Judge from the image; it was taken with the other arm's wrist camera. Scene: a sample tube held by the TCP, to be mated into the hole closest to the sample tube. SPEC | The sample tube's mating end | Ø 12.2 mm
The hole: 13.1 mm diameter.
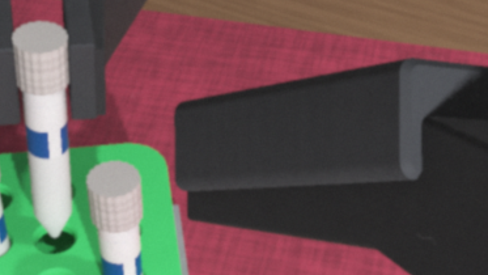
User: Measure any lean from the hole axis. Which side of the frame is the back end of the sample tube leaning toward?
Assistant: Right
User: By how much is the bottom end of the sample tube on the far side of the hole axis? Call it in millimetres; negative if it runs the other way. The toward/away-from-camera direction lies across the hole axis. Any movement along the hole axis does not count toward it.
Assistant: 1
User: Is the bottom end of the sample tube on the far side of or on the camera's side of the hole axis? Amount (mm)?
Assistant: far side, 1 mm
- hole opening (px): (55, 237)
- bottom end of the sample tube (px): (54, 234)
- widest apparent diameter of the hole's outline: 41 px
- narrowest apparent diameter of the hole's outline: 29 px
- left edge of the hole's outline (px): (34, 240)
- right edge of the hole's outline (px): (74, 234)
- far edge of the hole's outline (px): (52, 223)
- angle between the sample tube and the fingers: 90°
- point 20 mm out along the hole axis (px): (47, 192)
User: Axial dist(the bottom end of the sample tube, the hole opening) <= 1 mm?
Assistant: yes
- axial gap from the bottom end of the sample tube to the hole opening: 0 mm
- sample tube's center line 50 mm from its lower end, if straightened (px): (35, 114)
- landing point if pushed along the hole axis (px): (54, 234)
